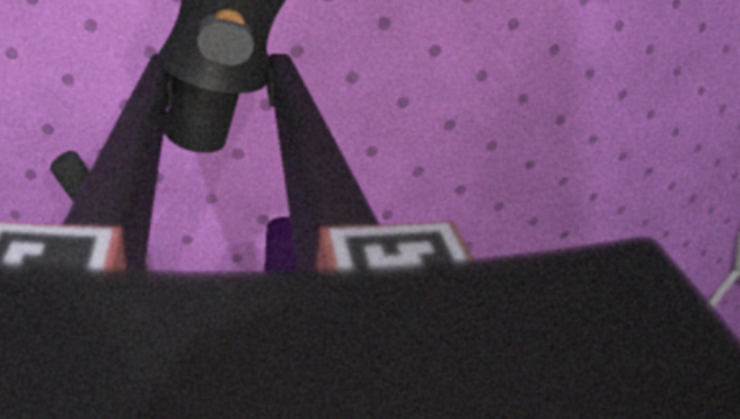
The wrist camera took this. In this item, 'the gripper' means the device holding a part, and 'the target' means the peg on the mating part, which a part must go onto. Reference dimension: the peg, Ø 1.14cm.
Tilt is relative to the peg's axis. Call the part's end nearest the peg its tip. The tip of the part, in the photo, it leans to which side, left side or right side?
left

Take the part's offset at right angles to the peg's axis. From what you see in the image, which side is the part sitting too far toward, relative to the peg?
The left

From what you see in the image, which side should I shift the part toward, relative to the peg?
The right
